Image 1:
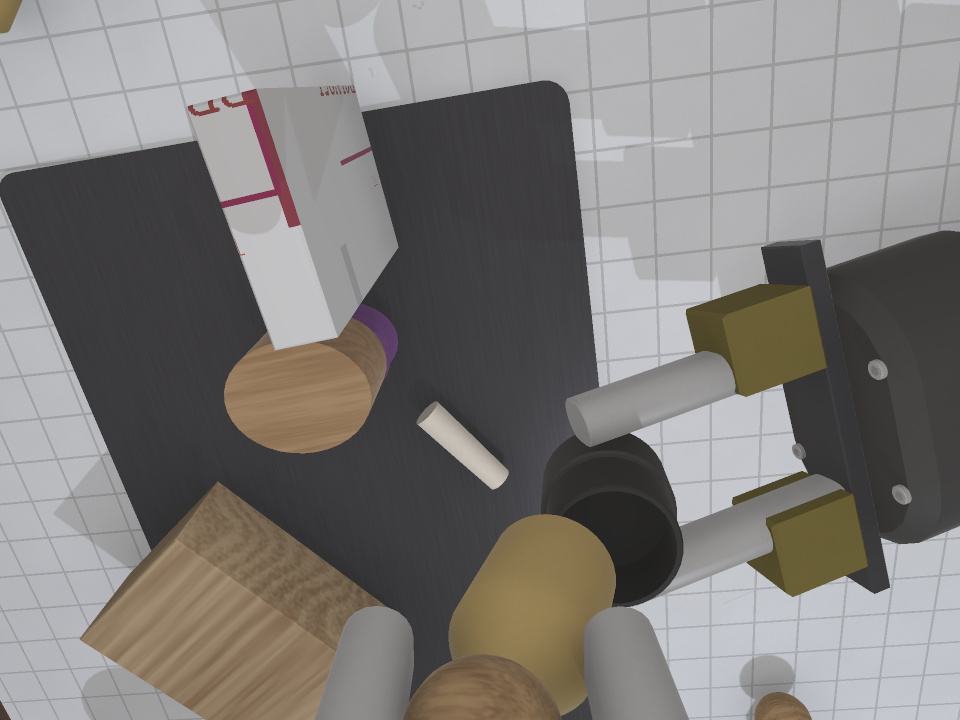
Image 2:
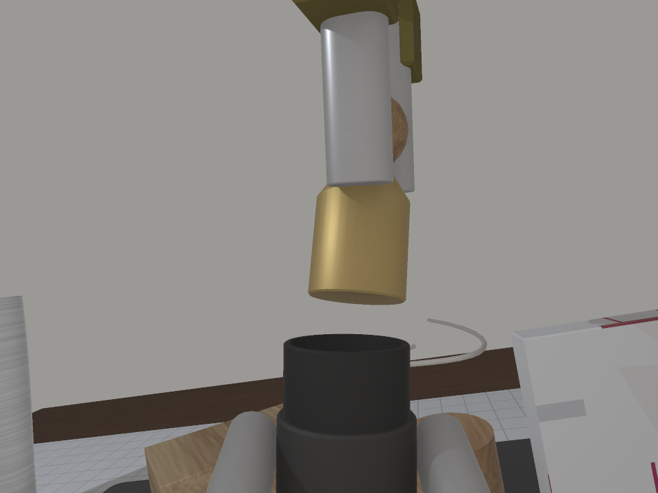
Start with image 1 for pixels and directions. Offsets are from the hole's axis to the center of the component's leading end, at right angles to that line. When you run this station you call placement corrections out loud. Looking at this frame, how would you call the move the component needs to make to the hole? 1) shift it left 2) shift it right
2
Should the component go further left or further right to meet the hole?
right
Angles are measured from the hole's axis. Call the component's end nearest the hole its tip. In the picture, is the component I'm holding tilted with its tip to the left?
No
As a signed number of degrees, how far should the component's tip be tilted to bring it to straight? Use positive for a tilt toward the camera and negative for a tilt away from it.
+2°
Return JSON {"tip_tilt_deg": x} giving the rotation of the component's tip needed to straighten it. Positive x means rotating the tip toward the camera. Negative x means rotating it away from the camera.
{"tip_tilt_deg": 2}
